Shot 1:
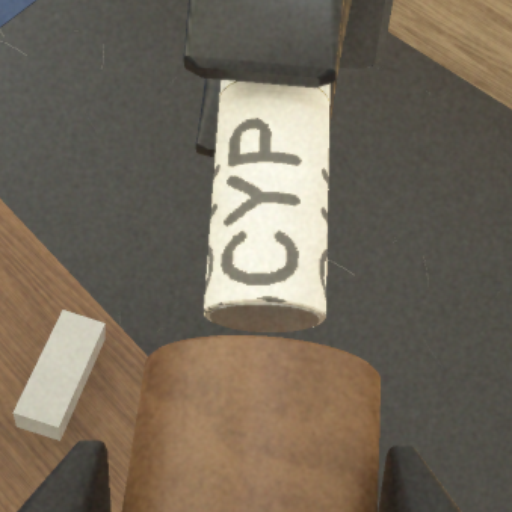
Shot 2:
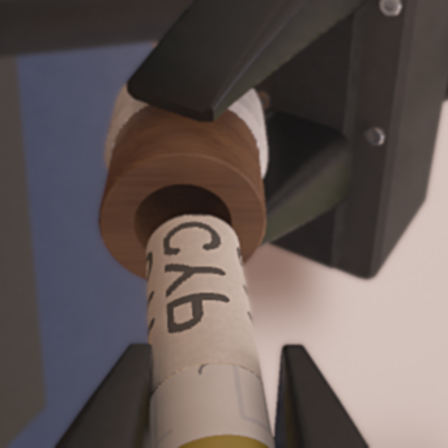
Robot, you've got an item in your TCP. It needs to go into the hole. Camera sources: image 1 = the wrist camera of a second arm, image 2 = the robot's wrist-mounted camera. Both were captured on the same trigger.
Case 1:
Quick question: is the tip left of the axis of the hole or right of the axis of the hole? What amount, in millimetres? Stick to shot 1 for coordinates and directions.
left, 0.5 mm
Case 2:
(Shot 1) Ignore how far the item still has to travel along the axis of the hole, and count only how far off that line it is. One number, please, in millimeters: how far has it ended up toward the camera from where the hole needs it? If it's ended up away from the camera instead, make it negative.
+1.7 mm
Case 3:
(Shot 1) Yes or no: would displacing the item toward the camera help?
No
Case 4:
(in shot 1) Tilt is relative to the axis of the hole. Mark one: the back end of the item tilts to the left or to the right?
left
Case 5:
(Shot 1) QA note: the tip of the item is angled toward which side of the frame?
Right
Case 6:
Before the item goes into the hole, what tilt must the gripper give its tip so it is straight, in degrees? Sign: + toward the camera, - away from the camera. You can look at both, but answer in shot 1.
+4.9°
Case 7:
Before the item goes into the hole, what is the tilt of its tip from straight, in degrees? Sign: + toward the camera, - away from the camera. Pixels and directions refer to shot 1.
-4.9°
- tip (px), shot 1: [264, 319]
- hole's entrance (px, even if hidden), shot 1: [264, 372]
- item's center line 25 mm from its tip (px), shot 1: [273, 129]
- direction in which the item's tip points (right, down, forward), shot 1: [-0.01, 0.92, -0.39]
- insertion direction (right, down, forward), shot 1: [-0.05, 0.88, -0.47]
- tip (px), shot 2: [192, 249]
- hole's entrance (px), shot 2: [183, 224]
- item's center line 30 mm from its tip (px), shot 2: [208, 412]
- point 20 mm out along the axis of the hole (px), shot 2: [178, 311]
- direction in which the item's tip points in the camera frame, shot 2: [-0.18, -0.52, 0.83]
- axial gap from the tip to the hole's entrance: 5.9 mm
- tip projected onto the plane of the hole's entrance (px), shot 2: [193, 226]
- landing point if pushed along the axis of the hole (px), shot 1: [260, 368]
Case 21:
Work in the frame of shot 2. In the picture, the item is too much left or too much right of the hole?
Too much right
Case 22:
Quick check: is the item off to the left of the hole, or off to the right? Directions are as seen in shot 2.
It's off to the right.
